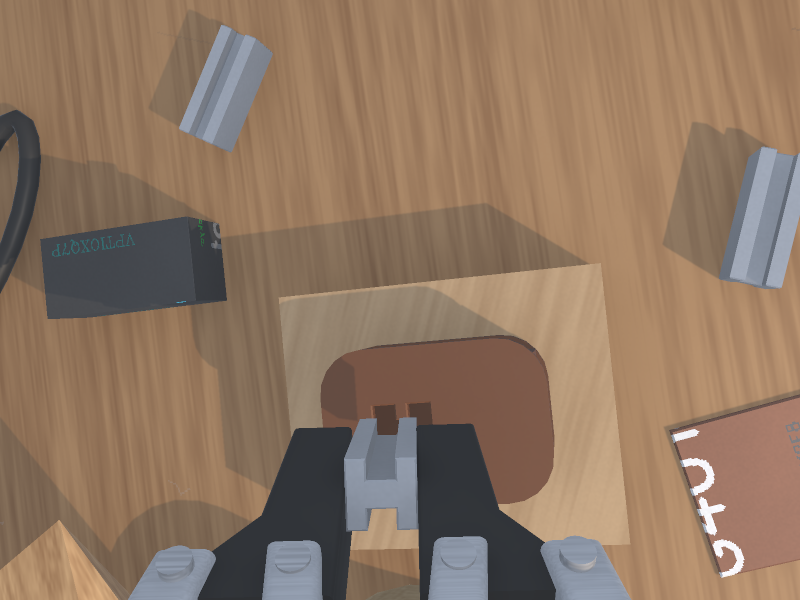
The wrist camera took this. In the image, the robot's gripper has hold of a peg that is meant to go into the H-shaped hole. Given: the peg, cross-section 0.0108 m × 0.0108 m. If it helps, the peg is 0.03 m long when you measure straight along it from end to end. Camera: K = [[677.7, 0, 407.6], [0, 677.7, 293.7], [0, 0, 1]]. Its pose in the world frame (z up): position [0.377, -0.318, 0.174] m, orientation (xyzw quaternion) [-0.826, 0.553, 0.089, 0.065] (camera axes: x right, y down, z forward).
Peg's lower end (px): [389, 445]
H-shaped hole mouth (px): [403, 434]
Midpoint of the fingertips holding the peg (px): [385, 456]
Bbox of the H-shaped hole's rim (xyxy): [372, 403, 434, 464]
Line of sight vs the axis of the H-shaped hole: 17°
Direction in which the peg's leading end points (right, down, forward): [0.01, -0.02, 1.00]
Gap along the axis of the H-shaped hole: 11.5 mm
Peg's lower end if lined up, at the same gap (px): [389, 445]
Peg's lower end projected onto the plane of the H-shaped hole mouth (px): [402, 434]
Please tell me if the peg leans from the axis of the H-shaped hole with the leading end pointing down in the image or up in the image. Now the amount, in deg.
2° up
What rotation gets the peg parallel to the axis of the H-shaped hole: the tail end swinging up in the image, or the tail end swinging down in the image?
Up
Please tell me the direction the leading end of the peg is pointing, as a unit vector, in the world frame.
[-0.05, 0.20, -0.98]
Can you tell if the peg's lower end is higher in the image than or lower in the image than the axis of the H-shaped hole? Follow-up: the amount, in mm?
0.0 mm
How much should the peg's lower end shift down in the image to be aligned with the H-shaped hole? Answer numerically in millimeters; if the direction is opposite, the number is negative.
0.0
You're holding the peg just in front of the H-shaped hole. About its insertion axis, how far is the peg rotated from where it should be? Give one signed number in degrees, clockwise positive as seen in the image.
+4°
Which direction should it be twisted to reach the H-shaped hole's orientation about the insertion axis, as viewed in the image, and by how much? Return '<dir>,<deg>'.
counterclockwise,4
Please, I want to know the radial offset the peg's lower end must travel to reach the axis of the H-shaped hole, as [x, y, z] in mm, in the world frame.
[0.1, -0.1, 0.0]
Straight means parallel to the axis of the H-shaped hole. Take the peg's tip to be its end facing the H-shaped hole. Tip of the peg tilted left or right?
Left
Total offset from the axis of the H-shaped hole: 0.1 mm
